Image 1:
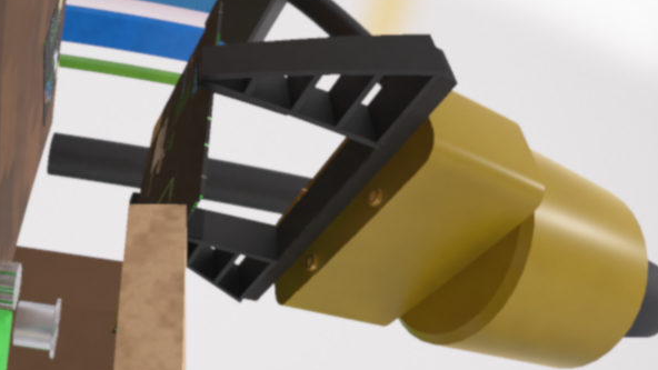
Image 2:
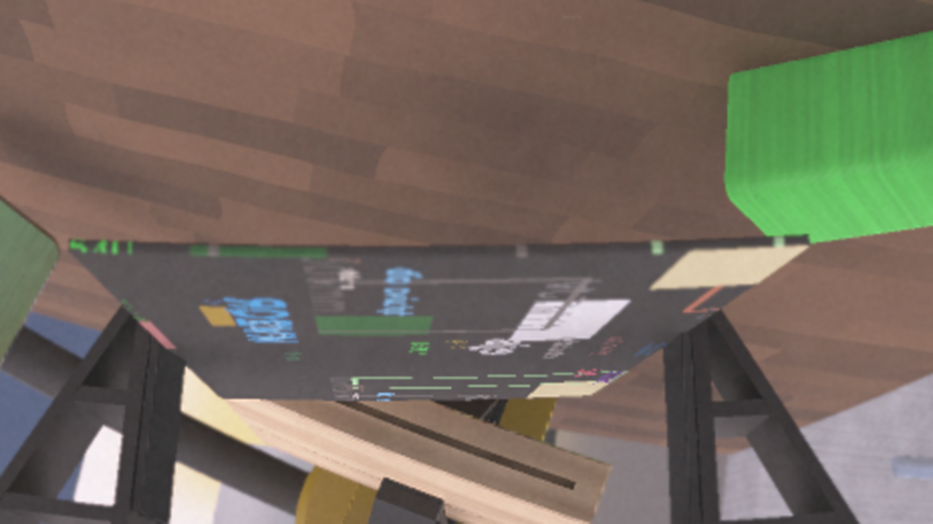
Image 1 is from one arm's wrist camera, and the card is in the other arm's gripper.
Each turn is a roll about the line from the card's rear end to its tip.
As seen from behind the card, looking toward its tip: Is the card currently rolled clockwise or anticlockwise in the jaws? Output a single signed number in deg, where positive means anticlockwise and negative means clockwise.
2
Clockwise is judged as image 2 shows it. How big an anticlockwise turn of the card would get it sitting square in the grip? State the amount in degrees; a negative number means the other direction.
-2
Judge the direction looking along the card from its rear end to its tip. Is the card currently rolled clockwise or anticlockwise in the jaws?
anticlockwise
